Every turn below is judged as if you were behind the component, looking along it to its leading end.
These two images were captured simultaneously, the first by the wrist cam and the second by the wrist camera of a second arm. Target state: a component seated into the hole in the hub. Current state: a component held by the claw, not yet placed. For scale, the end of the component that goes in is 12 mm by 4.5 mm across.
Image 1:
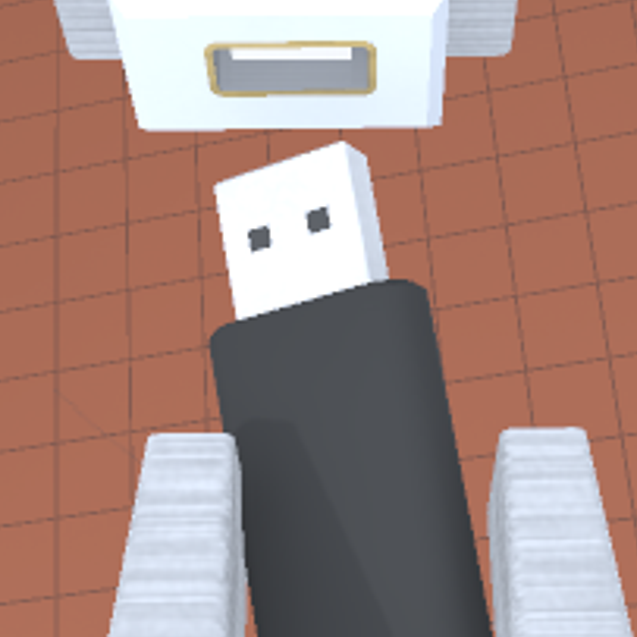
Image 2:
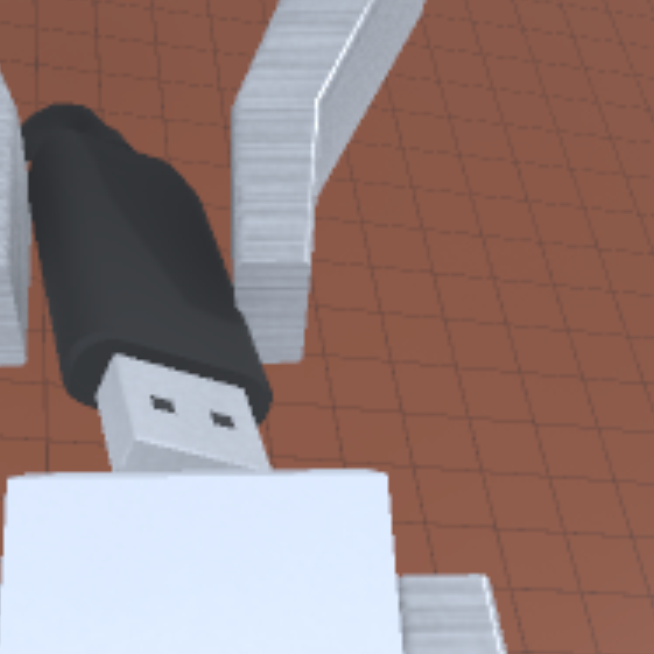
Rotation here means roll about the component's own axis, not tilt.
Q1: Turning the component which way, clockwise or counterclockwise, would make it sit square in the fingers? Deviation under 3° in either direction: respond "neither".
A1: Clockwise
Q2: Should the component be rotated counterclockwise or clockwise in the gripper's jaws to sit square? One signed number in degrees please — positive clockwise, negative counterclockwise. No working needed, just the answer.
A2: +24
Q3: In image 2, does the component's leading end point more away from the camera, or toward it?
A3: Toward
